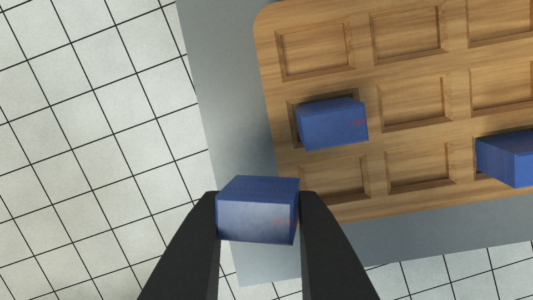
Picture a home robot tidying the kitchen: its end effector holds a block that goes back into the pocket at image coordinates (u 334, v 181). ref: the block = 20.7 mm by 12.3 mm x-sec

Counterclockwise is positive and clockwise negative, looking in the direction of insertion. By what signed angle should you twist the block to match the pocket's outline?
+10°

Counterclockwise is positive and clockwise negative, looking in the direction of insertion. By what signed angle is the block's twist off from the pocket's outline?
-10°

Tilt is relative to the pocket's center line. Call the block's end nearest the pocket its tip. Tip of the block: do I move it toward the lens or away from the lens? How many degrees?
Toward the lens, 6°

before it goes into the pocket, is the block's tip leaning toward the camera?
no

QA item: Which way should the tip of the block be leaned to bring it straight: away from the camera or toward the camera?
The tip should be leaned 6° toward the camera.

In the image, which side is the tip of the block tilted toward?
Right

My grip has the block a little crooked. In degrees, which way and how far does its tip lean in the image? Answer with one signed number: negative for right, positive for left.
-8°

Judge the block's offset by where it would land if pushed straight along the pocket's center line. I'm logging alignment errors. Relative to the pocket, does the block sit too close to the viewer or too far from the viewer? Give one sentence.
It sits too close to the viewer.

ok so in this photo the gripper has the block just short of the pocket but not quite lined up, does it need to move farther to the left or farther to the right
farther to the right

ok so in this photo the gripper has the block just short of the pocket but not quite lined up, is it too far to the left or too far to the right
too far to the left

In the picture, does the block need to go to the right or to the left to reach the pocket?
It needs to go to the right.
